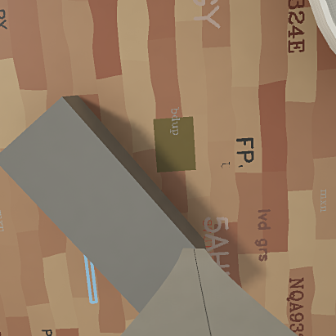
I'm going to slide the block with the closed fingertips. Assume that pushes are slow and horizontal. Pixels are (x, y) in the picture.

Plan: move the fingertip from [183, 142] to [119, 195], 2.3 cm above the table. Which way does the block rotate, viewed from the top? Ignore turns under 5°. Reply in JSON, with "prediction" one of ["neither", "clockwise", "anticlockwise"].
{"prediction": "neither"}

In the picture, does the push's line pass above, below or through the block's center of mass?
Through it

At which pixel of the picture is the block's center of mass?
[108, 203]
